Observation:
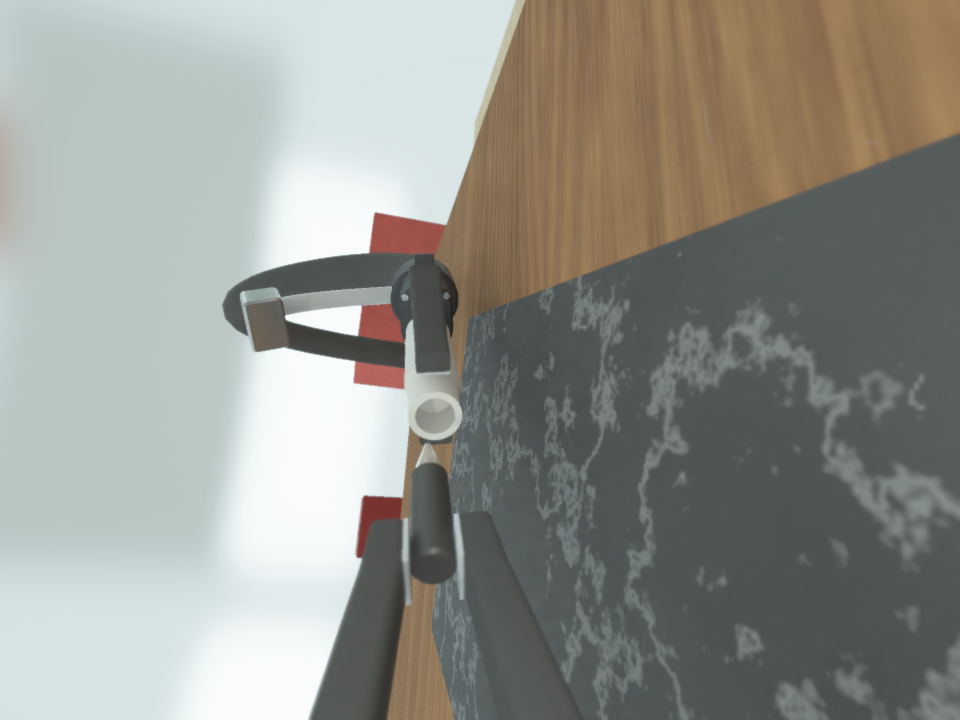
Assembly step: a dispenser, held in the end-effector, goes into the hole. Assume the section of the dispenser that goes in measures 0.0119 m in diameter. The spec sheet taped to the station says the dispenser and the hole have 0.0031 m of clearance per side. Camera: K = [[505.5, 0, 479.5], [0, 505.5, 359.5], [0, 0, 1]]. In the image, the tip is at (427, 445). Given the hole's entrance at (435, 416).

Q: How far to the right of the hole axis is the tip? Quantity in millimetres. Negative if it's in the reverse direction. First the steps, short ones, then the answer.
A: Tip at (427, 445), hole at (435, 416)
Gap along the axis ≈ 28.2 mm
Pushed straight in, it lands at (425, 412)
Its miss has a component of 9.1 px to the left
Scale that way ≈ 2.23 px/mm
Offset = 9.1 / 2.23 = 4.1 mm
=> -4.1
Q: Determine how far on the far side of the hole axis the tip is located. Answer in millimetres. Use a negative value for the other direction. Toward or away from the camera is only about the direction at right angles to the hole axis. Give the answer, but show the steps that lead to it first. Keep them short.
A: Tip at (427, 445), hole at (435, 416)
Gap along the axis ≈ 28.2 mm
Pushed straight in, it lands at (425, 412)
Its miss has a component of 5.1 px nearer to the camera
Scale that way ≈ 1.96 px/mm
Offset = 5.1 / 1.96 = 2.6 mm
=> -2.6
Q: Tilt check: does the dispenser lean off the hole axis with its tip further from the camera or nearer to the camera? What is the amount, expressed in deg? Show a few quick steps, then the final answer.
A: Tip at (427, 445)
50 mm back along its center line: (432, 532)
If it were straight, that would be at (432, 531)
The difference has a component of 1.4 px further from the camera
At about 2.59 px/mm, that's 1.4 / 2.59 = 0.5 mm
Its rear end leans asin(0.5 / 50) = 1° that way, so its tip points nearer to the camera
=> nearer, 1°
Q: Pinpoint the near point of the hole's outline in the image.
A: (433, 398)
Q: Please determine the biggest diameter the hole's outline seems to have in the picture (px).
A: 40 px
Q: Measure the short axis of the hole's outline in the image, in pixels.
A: 35 px
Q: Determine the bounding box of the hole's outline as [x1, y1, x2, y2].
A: [415, 398, 455, 433]
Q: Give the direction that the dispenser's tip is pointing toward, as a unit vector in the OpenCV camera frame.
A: [-0.12, -0.38, 0.92]
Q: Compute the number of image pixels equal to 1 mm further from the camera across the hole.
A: 2.0
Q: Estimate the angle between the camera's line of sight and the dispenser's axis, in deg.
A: 32°
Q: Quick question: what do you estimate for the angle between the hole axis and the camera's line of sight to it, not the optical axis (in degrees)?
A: 28°
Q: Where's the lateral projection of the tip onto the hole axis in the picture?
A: (438, 449)
